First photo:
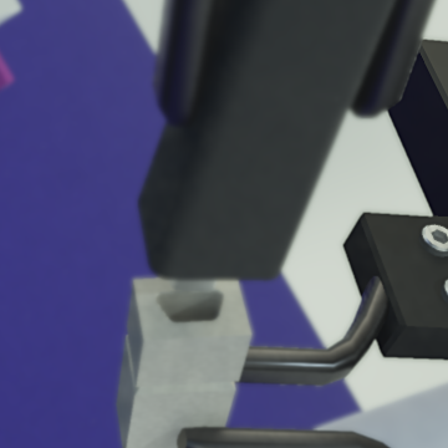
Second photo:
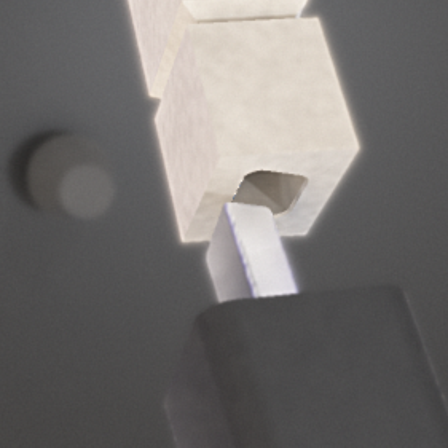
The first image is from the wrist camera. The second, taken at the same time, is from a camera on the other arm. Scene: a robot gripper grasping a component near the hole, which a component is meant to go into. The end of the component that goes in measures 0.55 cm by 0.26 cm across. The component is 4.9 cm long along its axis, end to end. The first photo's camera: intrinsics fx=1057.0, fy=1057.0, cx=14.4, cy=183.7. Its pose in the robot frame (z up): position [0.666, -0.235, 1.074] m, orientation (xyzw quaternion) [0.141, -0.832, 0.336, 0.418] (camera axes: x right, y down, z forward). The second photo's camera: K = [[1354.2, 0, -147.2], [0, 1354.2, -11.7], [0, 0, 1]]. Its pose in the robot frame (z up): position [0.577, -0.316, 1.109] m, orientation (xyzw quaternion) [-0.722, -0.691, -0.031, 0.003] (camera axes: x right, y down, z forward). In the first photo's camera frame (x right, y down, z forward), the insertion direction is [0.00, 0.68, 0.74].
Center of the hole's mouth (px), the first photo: (191, 306)
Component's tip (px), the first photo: (190, 279)
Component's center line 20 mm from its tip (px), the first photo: (248, 130)
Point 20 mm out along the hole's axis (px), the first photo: (223, 154)
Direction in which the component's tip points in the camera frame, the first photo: [-0.10, 0.65, 0.75]
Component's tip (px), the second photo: (238, 227)
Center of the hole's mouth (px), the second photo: (266, 198)
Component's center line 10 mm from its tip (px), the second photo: (300, 415)
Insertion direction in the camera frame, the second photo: [-0.06, -0.81, 0.58]
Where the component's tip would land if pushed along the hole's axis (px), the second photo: (231, 199)
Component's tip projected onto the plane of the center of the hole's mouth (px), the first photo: (188, 290)
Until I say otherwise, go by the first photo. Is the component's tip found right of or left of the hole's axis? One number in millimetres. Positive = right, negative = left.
-1
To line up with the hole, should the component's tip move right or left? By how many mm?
1 mm right
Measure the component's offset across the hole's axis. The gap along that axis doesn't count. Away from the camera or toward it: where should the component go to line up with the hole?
Toward it
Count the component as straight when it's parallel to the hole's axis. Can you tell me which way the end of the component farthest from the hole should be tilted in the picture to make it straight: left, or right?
Left
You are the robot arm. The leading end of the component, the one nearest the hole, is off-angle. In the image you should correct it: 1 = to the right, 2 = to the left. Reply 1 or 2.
1
